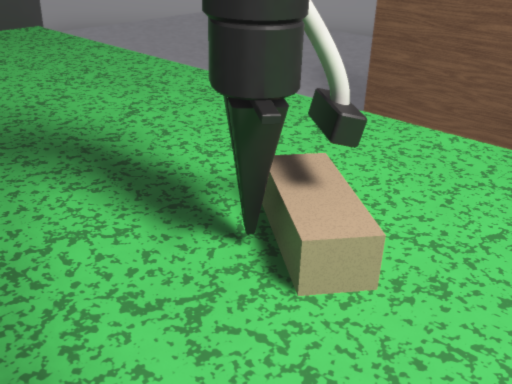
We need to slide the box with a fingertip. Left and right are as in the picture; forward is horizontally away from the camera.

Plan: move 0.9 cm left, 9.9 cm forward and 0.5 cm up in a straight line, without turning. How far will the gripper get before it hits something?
All the way
